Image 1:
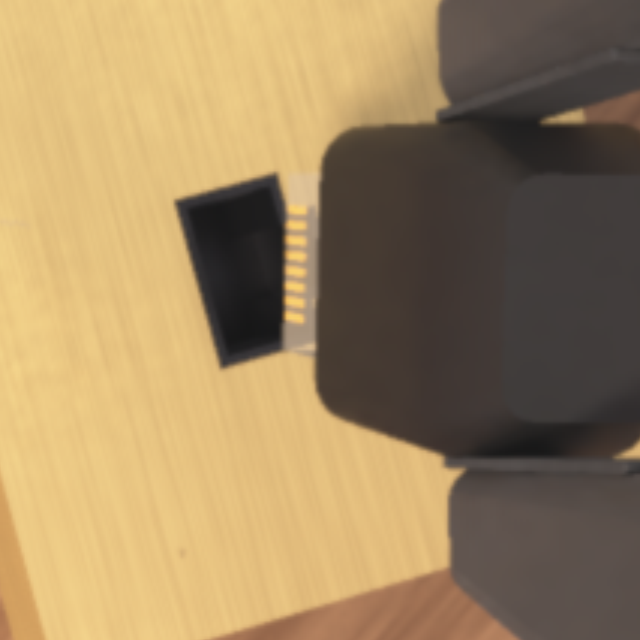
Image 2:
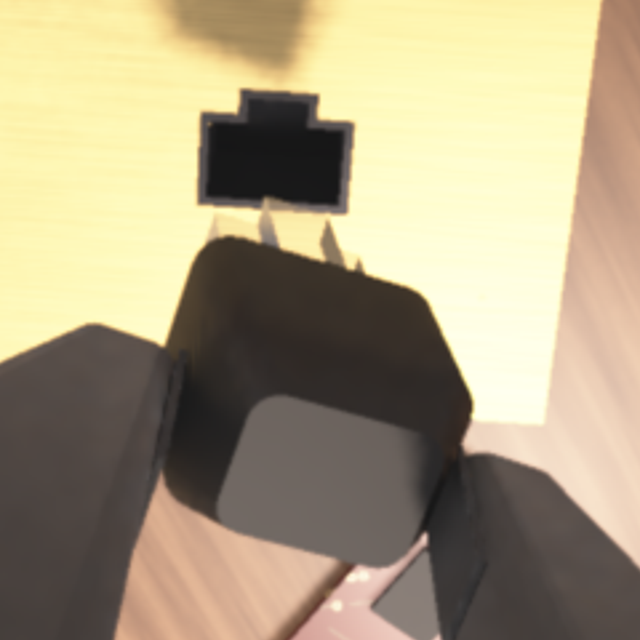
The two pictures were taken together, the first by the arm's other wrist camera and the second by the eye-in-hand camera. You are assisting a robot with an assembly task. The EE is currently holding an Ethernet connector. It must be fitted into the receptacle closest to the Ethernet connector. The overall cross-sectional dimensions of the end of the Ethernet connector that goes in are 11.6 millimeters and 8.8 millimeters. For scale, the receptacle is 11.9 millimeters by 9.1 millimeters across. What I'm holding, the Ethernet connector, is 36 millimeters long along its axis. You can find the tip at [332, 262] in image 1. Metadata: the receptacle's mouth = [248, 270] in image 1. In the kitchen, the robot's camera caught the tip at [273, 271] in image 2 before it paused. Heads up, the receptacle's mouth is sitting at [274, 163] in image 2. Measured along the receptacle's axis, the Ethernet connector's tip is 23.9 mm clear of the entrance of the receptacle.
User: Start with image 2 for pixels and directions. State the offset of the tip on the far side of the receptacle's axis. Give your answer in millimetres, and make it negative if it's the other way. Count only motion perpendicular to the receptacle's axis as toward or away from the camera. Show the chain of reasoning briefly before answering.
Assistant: Image 2: tip at [273, 271], receptacle at [274, 163]
Image 1: tip at [332, 262], receptacle at [248, 270]
Let g be the gap along the axis, d the offset away from image 2's camera, and s the offset to the right in image 2
s ≈ 0.6 mm
In image 2 it looks 8.1 mm out along the axis: 0.28 g + 0.96 d - 0.01 s = 8.1
In image 1 it looks 5.5 mm out along the axis: 0.28 g - 0.96 d + 0.04 s = 5.5
Solving: g = 24.3 mm, d = 1.4 mm
Answer: 1.4
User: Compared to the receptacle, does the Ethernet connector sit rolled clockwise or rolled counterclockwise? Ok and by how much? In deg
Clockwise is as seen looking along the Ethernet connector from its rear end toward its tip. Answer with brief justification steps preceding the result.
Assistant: Across its tip, its midline runs from [201, 250] to [344, 292]
Matched to the receptacle, that would run from [197, 269] to [348, 273]
So it's rolled about 15° clockwise
Answer: 15° clockwise
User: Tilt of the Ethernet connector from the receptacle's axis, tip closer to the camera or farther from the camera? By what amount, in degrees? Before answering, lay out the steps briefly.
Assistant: Tip at [273, 271]
30 mm back along its center line: [318, 438]
If it were straight, that would be at [261, 435]
The difference has a component of 0.1 px closer to the camera
At about 14.72 px/mm, that's 0.1 / 14.72 = 0.0 mm
Its rear end leans asin(0.0 / 30) = 0° that way
Answer: 0°
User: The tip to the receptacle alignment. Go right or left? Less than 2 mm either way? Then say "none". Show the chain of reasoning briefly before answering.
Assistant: Tip at [273, 271], receptacle at [274, 163]
Gap along the axis ≈ 23.9 mm
Pushed straight in, it lands at [280, 180]
Its miss has a component of 6.8 px right
Scale that way ≈ 11.36 px/mm
Offset = 6.8 / 11.36 = 0.6 mm
Answer: none
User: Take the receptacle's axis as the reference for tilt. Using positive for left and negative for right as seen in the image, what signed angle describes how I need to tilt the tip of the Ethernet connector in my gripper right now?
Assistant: -7°
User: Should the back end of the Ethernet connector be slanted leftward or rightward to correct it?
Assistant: It should be slanted leftward.
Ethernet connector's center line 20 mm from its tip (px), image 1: [456, 279]
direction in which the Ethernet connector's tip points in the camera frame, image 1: [-0.14, -0.07, 0.99]
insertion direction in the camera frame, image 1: [-0.11, 0.04, 0.99]
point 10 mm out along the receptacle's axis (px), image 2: [271, 198]
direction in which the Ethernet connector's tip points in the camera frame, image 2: [-0.10, -0.45, 0.89]
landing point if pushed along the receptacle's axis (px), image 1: [233, 282]
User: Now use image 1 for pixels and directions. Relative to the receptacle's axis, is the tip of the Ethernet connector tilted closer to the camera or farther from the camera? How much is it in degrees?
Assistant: 0°
